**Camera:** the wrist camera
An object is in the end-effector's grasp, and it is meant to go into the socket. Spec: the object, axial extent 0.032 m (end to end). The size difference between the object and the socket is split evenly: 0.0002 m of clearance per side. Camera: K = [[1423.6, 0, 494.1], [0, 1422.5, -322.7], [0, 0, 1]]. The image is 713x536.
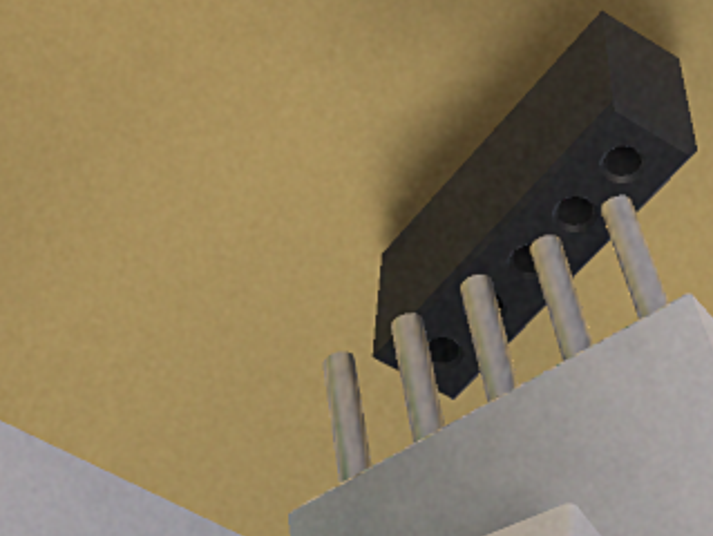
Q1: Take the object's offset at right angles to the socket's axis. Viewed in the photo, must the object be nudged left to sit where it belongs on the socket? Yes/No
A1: No

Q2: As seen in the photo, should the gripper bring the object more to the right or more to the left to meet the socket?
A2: It should bring it more to the right.

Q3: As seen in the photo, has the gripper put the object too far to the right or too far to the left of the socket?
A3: It has put it too far to the left.

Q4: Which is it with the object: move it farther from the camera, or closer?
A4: Move it farther from the camera, 4 mm.

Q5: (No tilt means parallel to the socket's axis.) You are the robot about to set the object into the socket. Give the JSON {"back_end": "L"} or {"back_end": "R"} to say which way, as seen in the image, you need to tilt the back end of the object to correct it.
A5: {"back_end": "L"}

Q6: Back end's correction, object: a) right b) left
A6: b

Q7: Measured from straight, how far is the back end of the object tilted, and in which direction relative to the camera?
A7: 10°, away from the camera

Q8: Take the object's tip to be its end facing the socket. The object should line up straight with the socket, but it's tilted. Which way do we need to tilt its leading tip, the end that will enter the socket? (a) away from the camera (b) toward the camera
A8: a

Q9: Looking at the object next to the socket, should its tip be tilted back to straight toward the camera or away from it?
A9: Its tip should be tilted back away from the camera.

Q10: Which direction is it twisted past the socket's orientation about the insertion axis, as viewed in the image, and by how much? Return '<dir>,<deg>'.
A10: clockwise,24
